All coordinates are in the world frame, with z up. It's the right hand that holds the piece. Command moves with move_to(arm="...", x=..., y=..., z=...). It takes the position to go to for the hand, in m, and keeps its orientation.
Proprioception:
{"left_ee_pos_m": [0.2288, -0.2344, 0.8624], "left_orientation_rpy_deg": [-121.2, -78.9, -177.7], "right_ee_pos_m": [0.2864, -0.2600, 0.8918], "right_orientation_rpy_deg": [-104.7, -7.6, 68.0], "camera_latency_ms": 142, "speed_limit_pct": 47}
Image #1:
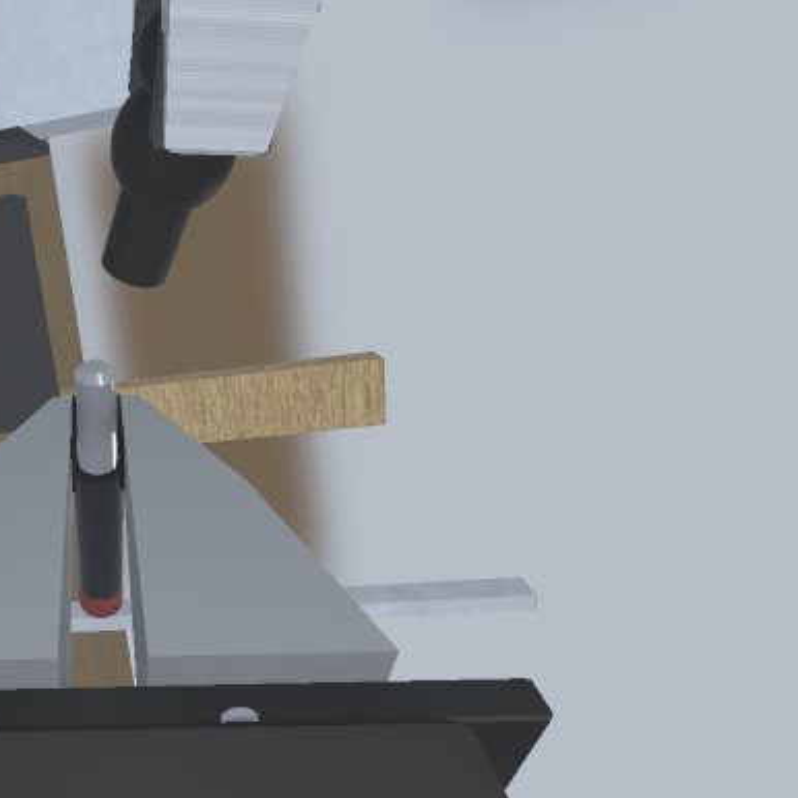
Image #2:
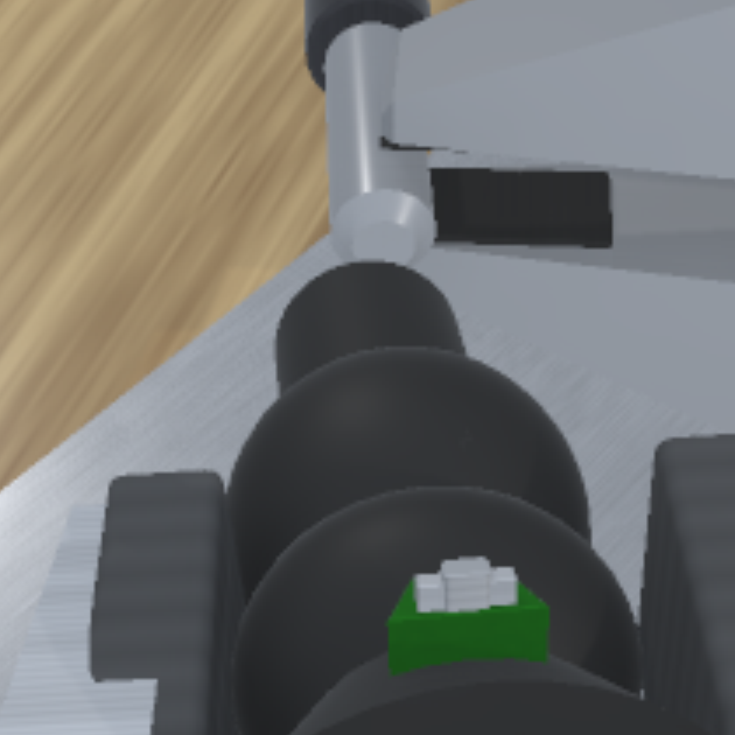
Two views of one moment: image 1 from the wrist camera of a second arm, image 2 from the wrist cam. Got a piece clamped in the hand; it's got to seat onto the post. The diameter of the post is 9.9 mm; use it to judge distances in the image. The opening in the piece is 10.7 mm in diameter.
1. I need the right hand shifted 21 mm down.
move_to(arm="right", x=0.2864, y=-0.2600, z=0.8708)
